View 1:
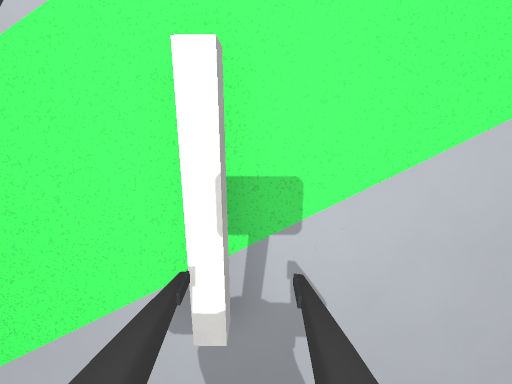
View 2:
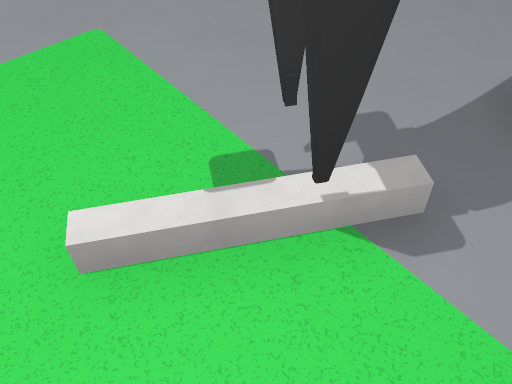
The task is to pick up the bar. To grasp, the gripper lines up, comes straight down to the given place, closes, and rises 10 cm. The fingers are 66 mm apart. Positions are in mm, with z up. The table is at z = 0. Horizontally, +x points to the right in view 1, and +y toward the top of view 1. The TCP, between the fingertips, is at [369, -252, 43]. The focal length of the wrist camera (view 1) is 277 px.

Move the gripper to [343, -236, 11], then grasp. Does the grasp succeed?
Yes

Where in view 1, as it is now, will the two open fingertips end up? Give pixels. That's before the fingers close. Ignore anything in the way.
[164, 231] and [254, 233]

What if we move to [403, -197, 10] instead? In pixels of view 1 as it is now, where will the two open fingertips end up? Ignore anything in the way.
[245, 180] and [340, 182]

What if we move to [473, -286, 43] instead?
[349, 321] and [448, 323]
